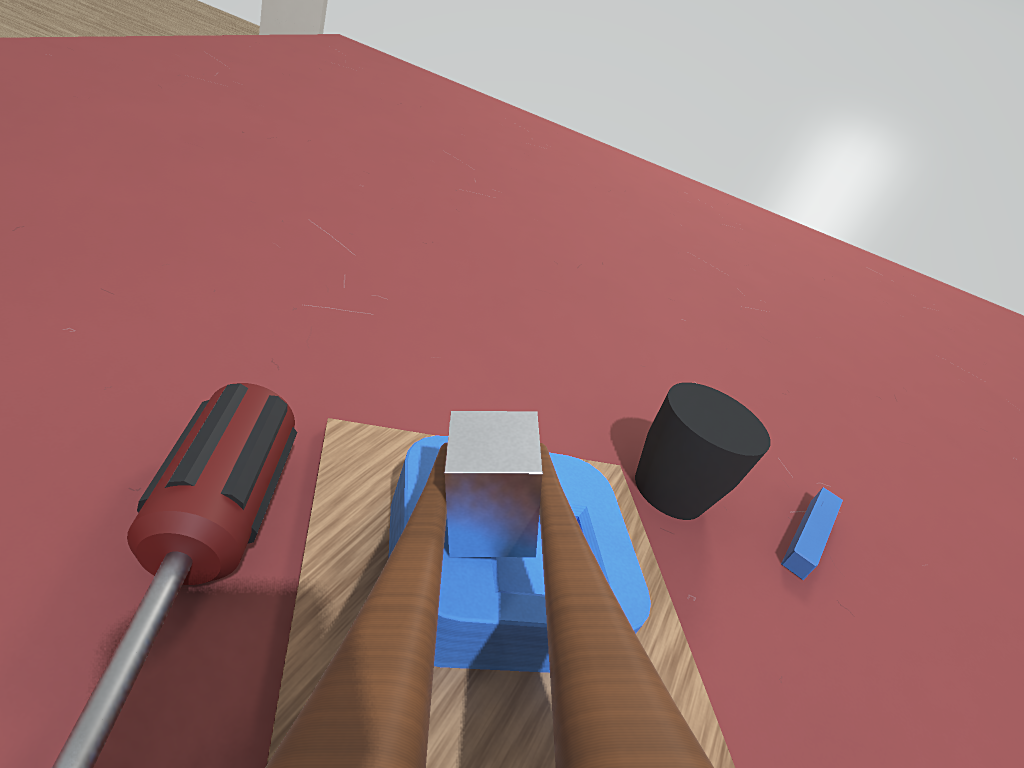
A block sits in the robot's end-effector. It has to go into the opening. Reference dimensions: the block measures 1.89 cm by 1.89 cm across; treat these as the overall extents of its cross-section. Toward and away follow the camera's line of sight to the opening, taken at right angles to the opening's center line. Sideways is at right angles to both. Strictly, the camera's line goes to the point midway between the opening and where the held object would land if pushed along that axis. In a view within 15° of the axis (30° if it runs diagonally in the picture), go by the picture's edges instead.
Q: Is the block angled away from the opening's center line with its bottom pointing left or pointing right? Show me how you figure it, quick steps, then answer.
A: Bottom at [493, 523]
20 mm back along its center line: [493, 460]
If it were straight, that would be at [521, 462]
The difference has a component of 24.9 px left
At about 4.7 px/mm, that's 24.9 / 4.7 = 5.3 mm
Its tail end leans asin(5.3 / 20) = 15° that way, so its bottom points right
Answer: Right
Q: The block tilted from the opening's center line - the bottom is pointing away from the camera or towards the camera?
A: Away
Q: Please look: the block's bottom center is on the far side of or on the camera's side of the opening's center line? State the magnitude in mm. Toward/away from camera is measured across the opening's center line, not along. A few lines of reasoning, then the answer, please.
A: Bottom at [493, 523], opening at [545, 544]
Gap along the axis ≈ 3.2 mm
Pushed straight in, it lands at [489, 532]
Its miss has a component of 16.3 px towards the camera
Scale that way ≈ 3.1 px/mm
Offset = 16.3 / 3.1 = 5.3 mm
Answer: 5.3 mm to the camera's side
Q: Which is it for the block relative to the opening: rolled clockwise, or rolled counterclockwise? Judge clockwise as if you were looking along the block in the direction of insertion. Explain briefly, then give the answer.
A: Across its bottom, its midline runs from [452, 523] to [534, 523]
Matched to the opening, that would run from [452, 527] to [533, 520]
So it's rolled about 6° clockwise
Answer: Clockwise
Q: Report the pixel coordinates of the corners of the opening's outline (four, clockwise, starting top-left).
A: [491, 499], [581, 511], [605, 594], [503, 584]
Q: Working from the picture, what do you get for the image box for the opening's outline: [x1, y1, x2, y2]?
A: [491, 499, 605, 594]
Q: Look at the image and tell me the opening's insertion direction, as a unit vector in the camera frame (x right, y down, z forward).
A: [-0.32, 0.78, 0.54]
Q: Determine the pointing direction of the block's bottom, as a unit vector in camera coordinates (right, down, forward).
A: [-0.02, 0.81, 0.59]
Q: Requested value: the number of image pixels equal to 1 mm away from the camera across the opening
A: 3.0
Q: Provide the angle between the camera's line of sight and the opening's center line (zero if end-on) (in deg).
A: 45
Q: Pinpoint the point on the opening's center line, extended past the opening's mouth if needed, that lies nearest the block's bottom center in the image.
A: [550, 536]
